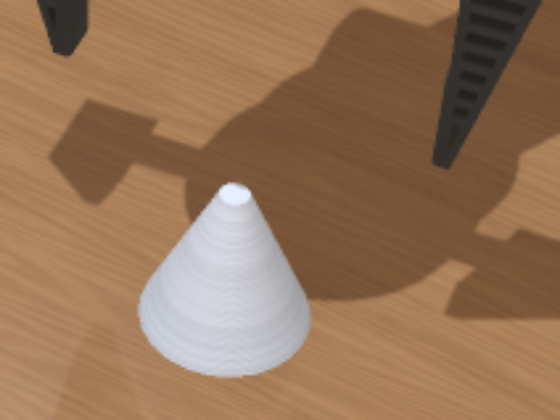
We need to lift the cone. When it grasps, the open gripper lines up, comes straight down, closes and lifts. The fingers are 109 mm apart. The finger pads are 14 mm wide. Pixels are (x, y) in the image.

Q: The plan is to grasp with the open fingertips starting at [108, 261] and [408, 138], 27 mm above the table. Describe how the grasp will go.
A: It slips out as the fingers close.
